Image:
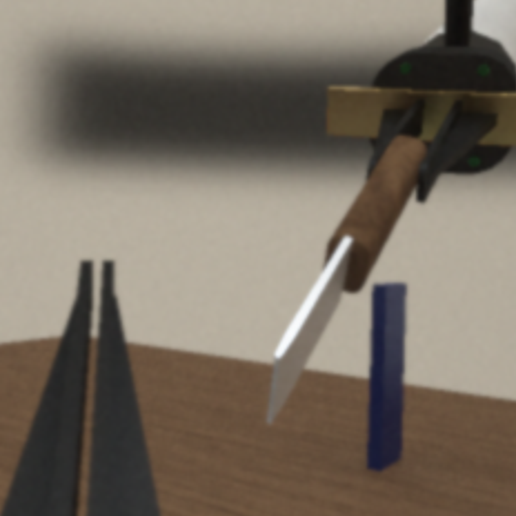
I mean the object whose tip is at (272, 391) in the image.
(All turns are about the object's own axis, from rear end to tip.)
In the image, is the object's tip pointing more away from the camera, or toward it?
toward

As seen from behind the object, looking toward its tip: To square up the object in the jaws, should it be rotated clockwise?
yes

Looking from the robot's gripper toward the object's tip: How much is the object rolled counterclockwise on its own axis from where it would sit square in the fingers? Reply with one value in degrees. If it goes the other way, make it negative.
9
